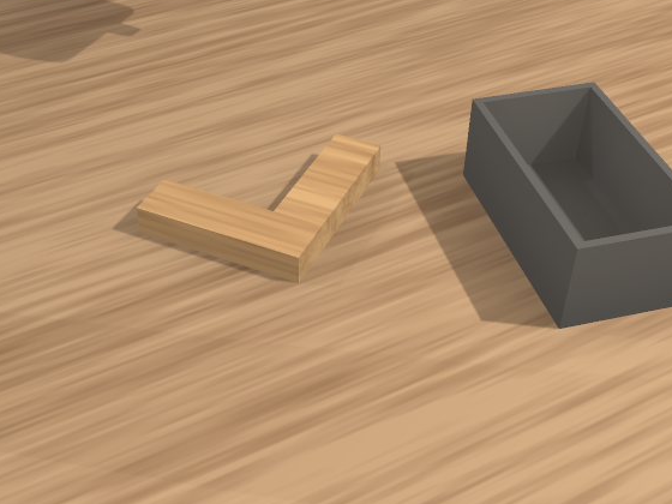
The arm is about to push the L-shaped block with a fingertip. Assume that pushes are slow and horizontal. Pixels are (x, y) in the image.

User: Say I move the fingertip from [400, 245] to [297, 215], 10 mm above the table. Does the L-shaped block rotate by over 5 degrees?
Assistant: No.
